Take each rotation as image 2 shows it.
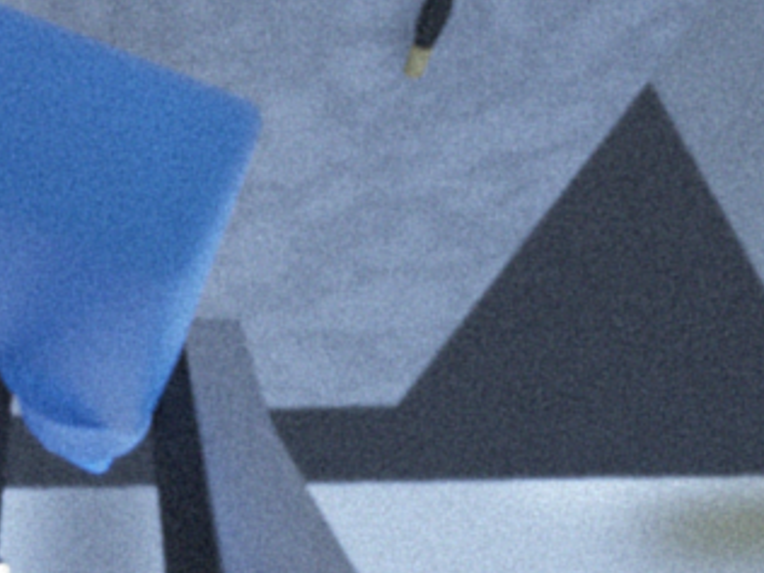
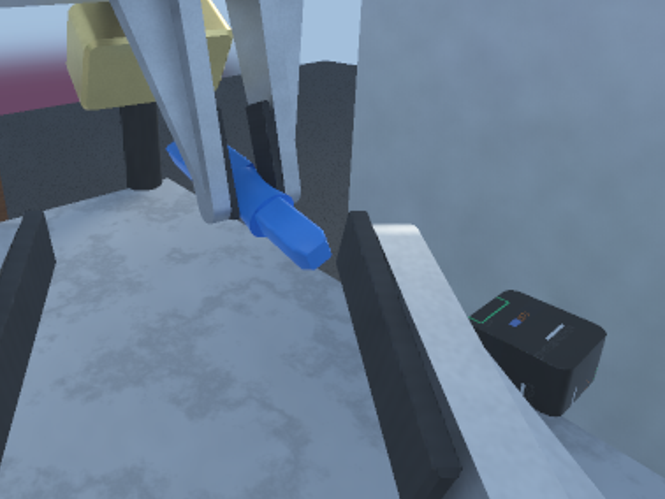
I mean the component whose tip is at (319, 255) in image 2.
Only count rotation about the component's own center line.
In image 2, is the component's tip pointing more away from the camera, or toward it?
toward

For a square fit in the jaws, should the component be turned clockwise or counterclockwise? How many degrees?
clockwise, 27 degrees

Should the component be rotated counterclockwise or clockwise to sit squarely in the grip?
clockwise
